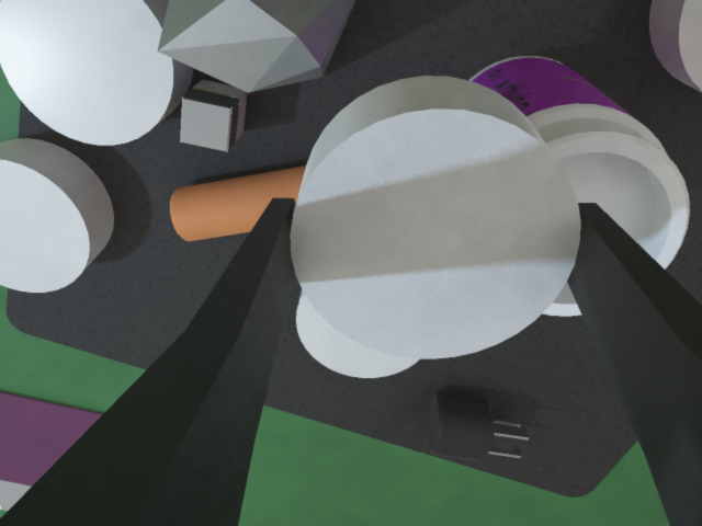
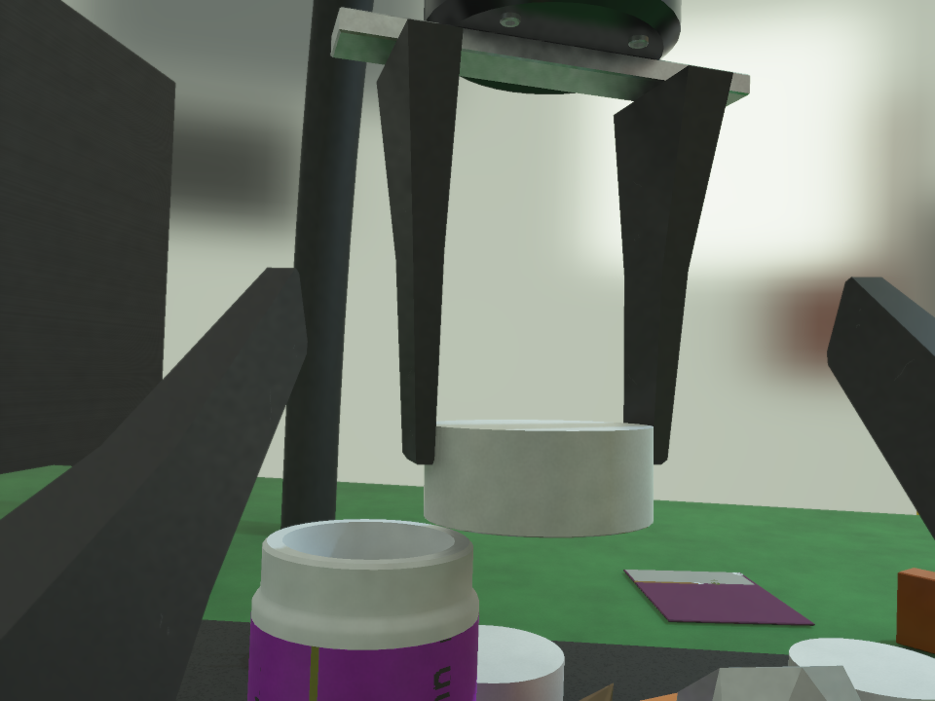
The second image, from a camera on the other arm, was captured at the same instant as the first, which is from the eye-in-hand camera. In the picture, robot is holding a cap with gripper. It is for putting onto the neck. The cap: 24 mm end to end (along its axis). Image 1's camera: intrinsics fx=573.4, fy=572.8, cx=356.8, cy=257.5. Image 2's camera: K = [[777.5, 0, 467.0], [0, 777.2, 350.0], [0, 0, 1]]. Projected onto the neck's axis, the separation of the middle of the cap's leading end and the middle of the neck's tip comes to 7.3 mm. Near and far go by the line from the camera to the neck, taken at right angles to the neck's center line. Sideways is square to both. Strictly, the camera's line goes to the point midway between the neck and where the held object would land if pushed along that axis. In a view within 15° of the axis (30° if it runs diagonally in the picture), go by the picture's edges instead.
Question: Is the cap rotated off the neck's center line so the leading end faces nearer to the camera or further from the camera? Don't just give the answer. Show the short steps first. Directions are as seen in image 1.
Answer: If it were straight, the cap would be seen about 24° from end-on
It's seen about 26° from end-on
Its back end leans 26 - 24 = 2° further from the camera, so its leading end points nearer to the camera
So: Nearer

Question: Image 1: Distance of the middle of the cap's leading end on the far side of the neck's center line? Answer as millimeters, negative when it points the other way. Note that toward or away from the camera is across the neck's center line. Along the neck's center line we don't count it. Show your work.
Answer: Image 1: leading end at (425, 199), neck at (581, 233)
Image 2: leading end at (537, 516), neck at (369, 538)
Let g be the gap along the axis, d the offset away from image 1's camera, and s the offset to the right in image 1
s ≈ -31.8 mm
In image 1 it looks -25.1 mm out along the axis: 0.54 g + 0.83 d + 0.16 s = -25.1
In image 2 it looks 6.1 mm out along the axis: 0.98 g + 0.17 d - 0.13 s = 6.1
Solving: g = 7.0 mm, d = -28.6 mm
So: -28.6
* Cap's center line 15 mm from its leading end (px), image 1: (429, 229)
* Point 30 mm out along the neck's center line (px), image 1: (622, 298)
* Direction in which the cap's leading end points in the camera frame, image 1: [0.03, -0.52, 0.85]
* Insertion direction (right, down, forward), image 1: [0.05, -0.50, 0.87]
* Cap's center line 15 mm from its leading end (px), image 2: (537, 457)
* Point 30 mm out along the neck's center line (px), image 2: (374, 422)
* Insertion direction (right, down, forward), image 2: [-0.04, 1.00, -0.02]
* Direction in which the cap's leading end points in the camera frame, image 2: [-0.01, 1.00, -0.05]
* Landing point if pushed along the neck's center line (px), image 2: (536, 544)
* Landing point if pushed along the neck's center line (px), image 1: (423, 187)

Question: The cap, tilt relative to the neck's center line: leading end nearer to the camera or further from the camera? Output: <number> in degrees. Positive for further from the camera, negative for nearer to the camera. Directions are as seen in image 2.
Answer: -1
